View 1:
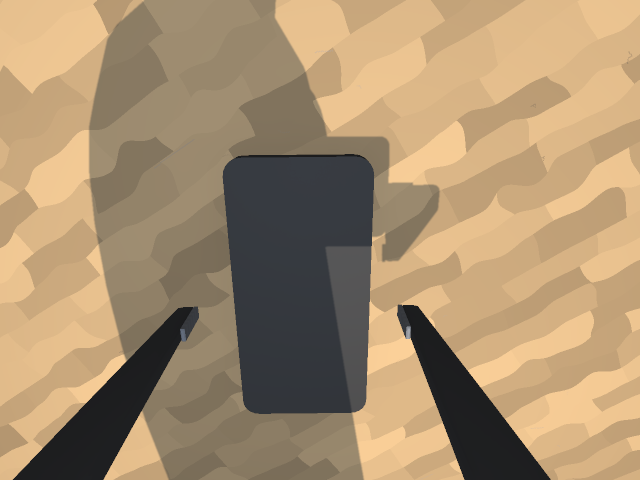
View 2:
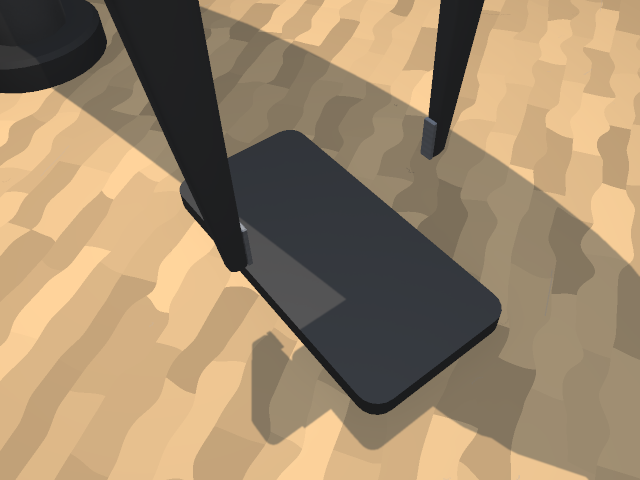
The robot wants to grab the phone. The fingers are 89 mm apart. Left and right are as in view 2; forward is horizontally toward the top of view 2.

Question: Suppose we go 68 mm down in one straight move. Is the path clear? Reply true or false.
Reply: false
